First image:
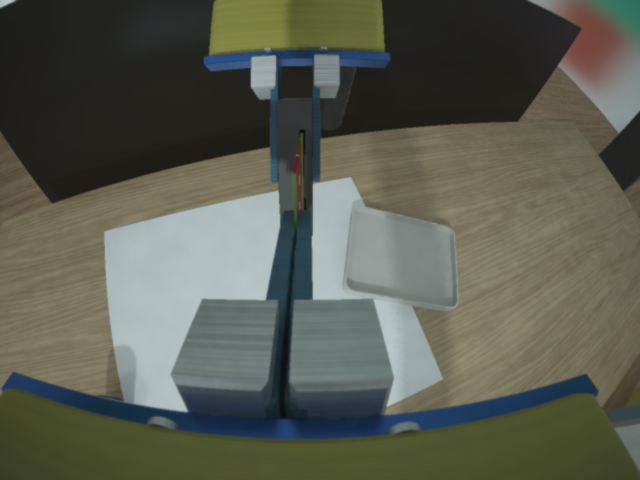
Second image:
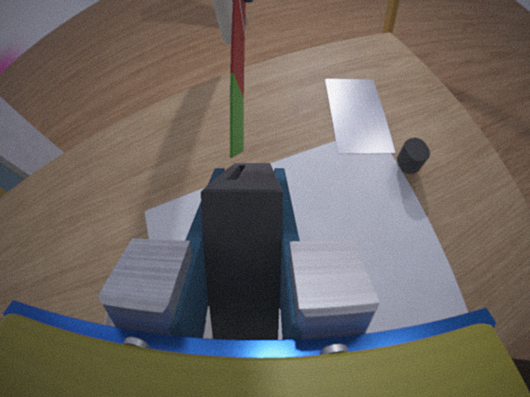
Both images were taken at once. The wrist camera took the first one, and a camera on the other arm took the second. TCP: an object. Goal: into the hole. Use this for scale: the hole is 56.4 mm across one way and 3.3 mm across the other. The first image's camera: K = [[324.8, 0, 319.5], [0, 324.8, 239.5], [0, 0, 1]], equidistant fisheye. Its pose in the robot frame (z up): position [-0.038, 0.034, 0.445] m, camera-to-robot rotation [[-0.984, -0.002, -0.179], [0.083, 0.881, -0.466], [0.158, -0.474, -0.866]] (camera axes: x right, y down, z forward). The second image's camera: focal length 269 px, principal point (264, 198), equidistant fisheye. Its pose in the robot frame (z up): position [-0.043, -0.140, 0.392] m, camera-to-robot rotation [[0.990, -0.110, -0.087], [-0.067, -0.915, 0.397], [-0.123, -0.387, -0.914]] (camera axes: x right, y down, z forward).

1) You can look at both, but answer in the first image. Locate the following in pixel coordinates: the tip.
(302, 180)
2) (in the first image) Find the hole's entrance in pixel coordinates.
(302, 177)
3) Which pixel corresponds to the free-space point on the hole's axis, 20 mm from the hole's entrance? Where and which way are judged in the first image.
(301, 187)
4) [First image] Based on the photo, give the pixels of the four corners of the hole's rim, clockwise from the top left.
(299, 129), (305, 129), (306, 221), (300, 221)
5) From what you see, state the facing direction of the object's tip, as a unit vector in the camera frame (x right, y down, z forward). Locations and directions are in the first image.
[-0.03, -0.44, 0.90]
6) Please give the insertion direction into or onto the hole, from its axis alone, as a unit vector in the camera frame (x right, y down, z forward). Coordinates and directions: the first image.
[-0.03, -0.44, 0.90]
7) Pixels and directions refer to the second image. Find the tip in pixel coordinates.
(238, 153)
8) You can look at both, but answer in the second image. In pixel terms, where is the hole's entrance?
(238, 170)
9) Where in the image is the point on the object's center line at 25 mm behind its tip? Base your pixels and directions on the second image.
(238, 92)
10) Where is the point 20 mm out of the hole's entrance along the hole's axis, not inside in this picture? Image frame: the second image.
(238, 120)
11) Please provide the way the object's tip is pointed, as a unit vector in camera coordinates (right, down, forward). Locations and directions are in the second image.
[-0.01, 0.98, 0.21]
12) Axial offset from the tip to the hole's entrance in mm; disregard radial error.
6.6 mm
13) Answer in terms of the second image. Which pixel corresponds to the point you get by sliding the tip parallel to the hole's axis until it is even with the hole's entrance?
(238, 170)
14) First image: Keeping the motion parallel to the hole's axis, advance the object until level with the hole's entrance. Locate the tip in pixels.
(302, 177)
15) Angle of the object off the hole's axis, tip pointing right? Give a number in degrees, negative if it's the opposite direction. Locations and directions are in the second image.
0
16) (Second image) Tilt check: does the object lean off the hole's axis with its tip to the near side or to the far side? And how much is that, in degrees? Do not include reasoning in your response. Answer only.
0°
